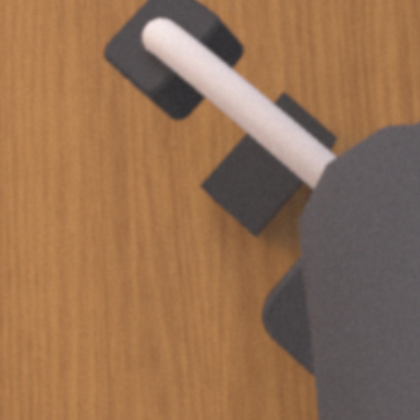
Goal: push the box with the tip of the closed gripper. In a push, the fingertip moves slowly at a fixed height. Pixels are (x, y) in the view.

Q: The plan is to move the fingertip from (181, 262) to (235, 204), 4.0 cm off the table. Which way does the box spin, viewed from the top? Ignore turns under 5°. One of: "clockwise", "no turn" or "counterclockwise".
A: no turn
